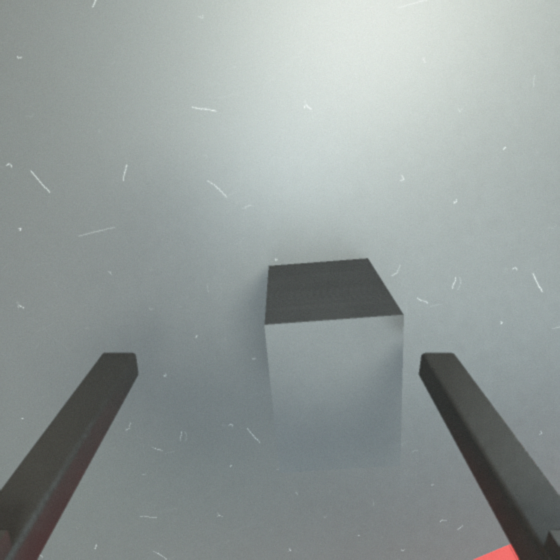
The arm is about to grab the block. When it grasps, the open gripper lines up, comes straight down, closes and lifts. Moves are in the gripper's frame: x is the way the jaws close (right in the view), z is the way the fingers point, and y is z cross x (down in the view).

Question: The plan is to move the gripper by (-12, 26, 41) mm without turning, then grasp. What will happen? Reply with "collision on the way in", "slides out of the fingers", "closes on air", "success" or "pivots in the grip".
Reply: collision on the way in

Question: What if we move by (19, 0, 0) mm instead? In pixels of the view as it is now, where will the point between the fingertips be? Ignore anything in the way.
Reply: (331, 362)

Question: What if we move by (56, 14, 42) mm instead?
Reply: (399, 339)

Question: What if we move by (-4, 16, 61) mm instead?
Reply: (271, 326)

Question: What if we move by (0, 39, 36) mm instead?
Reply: (278, 392)
